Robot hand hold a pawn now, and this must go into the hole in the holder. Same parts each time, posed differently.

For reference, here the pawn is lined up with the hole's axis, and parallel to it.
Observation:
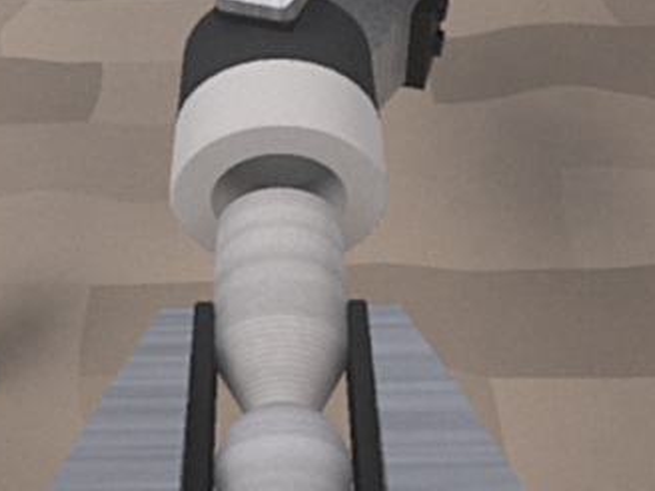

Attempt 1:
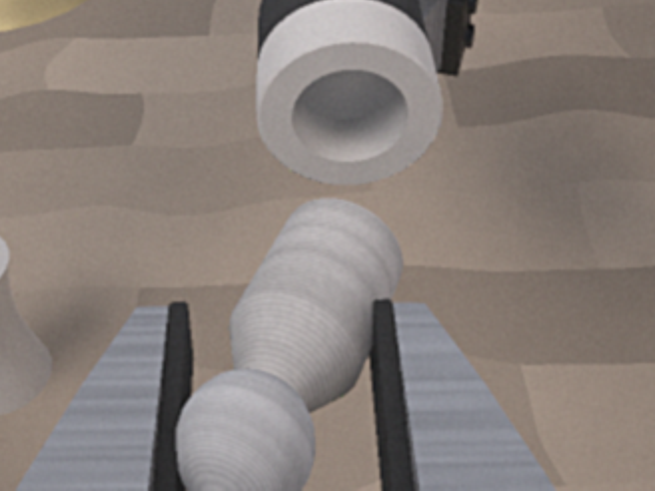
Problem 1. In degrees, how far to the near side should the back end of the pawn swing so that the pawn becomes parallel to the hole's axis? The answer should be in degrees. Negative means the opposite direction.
-8
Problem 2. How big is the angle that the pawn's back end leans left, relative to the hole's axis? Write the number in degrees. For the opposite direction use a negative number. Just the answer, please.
21

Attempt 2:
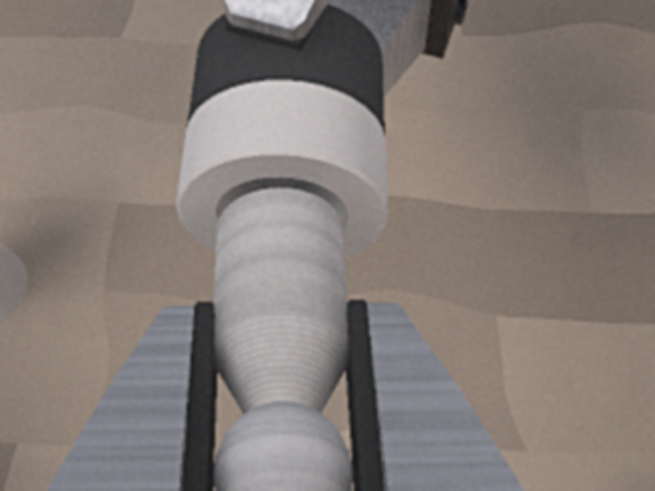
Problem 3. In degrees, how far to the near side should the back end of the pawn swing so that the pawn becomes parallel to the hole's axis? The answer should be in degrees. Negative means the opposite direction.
-8
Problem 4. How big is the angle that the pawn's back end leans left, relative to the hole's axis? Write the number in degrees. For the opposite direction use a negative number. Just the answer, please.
-3

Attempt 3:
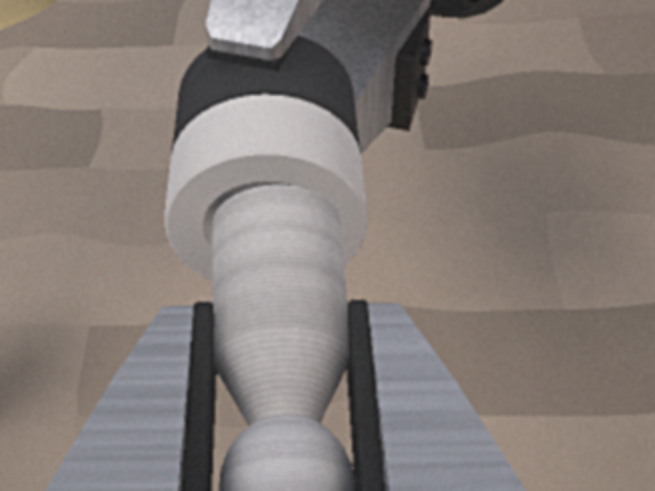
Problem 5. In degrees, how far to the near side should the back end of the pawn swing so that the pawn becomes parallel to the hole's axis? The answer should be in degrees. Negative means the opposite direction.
12
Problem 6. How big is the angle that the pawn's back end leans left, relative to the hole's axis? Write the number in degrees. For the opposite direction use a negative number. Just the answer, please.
-1

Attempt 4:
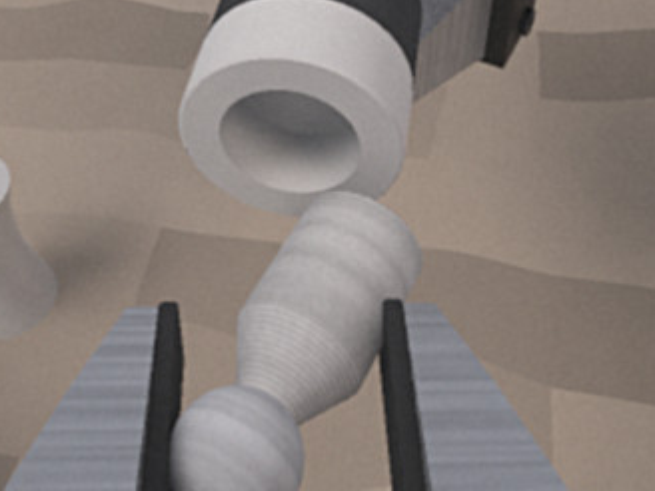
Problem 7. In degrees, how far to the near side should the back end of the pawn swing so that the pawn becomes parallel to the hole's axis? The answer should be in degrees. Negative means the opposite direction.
3
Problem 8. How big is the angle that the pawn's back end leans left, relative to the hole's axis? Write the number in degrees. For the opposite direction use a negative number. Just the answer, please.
17
